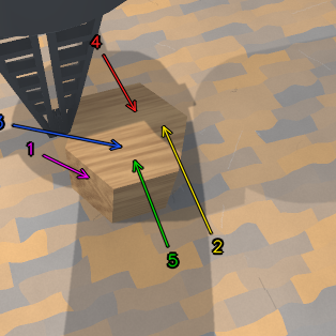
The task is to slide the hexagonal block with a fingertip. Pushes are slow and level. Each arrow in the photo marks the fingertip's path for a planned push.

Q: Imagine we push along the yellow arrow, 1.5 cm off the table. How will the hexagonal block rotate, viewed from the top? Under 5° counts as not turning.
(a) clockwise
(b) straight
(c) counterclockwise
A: c
